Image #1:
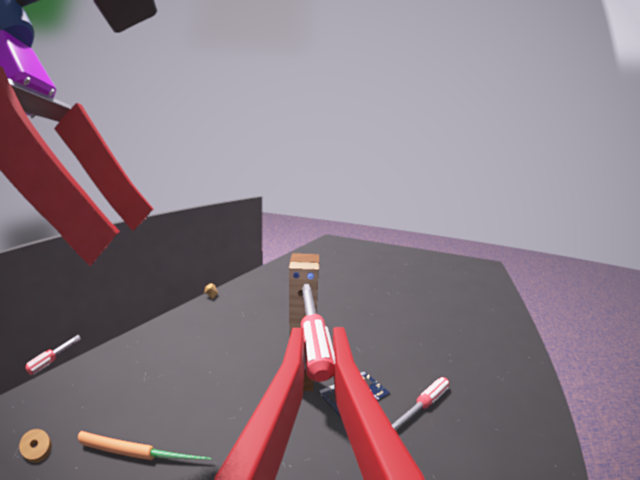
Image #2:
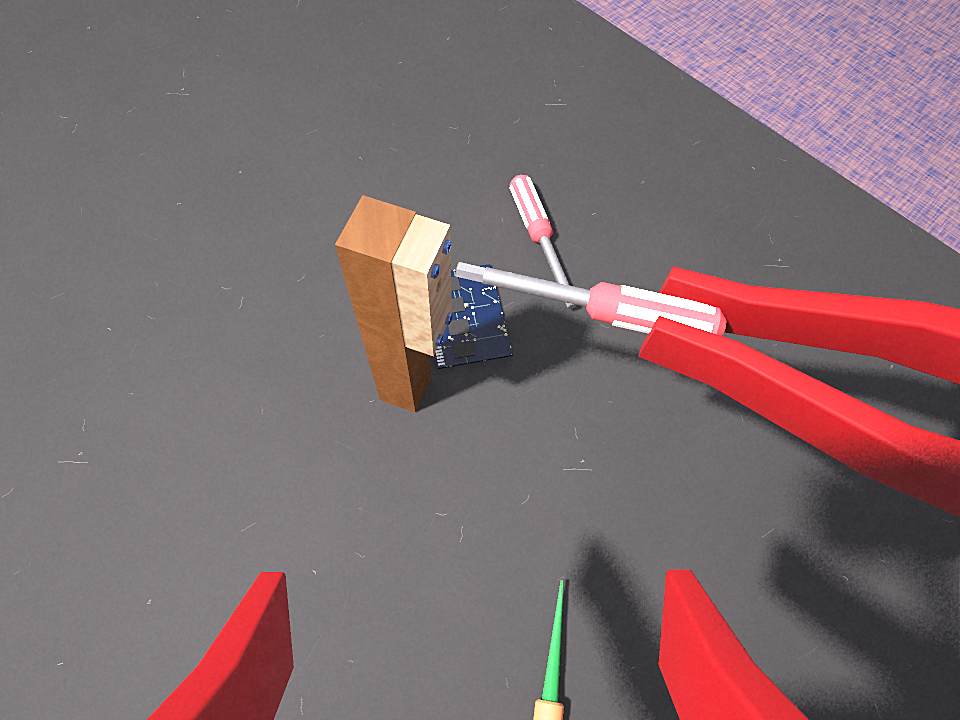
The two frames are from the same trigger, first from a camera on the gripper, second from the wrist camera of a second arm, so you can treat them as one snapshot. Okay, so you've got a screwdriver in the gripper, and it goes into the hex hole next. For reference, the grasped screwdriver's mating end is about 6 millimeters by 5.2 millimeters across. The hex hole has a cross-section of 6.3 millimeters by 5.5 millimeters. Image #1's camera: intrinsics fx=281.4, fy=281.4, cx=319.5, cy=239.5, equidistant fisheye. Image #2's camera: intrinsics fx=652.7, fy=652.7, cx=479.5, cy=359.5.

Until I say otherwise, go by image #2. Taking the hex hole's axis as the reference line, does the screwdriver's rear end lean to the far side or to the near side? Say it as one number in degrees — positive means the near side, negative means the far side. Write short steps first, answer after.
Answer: If it were straight, the screwdriver would be seen about 79° from end-on
It's seen about 82° from end-on
Its rear end leans 82 - 79 = 3° to the far side, so its tip points to the near side
=> -3

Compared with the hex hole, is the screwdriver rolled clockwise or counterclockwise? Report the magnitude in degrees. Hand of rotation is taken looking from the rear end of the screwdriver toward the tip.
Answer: Can't tell exactly from this view: somewhere between 21° clockwise and 7° counterclockwise. I'd look again from closer, or from another side.

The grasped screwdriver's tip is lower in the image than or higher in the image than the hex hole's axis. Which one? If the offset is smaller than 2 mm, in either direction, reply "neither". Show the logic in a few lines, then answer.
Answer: Tip at (457, 269), hex hole at (438, 285)
Gap along the axis ≈ 5.6 mm
Pushed straight in, it lands at (442, 264)
Its miss has a component of 20.6 px toward the top of the picture
Scale that way ≈ 2.79 px/mm
Offset = 20.6 / 2.79 = 7.4 mm
=> higher

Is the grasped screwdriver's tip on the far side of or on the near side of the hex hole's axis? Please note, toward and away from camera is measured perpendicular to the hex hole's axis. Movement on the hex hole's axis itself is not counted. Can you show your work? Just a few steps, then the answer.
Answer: Image #2: tip at (457, 269), hex hole at (438, 285)
Image #1: tip at (306, 287), hex hole at (301, 293)
Let g be the gap along the axis, d the offset away from image #2's camera, and s the offset downward in image #2
s ≈ -7.4 mm
In image #2 it looks 4.5 mm out along the axis: 0.98 g + 0.22 d = 4.5
In image #1 it looks -4.6 mm out along the axis: 0.44 g + 0.73 d + 0.53 s = -4.6
Solving: g = 5.6 mm, d = -4.3 mm
=> near side
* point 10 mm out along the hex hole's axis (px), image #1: (300, 299)
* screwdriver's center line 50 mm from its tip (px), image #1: (312, 323)
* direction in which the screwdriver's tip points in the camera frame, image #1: [-0.11, -0.26, 0.96]
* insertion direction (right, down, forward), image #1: [-0.01, -0.26, 0.97]
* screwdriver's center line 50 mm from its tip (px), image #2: (595, 300)
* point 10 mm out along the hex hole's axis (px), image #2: (464, 293)
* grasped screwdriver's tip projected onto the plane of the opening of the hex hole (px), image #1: (306, 284)
